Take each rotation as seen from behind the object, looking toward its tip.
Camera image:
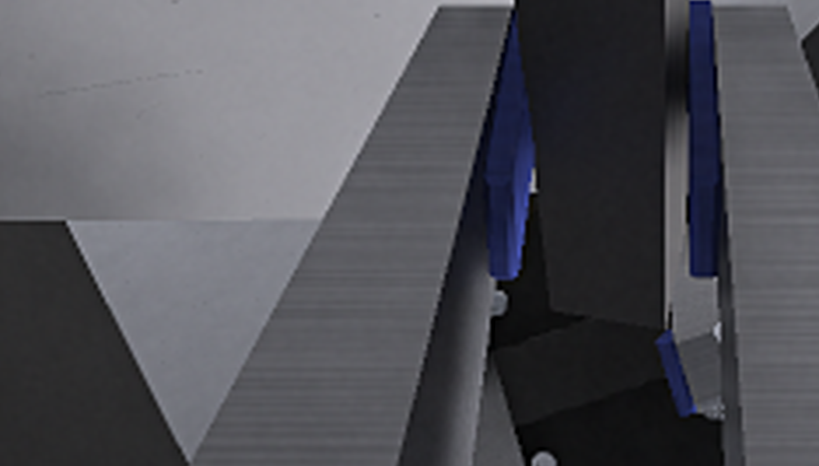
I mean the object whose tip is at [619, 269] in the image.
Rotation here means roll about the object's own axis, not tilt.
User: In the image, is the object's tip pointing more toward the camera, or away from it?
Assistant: Away
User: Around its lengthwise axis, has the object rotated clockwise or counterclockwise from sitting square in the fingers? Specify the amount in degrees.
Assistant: Clockwise, 10°
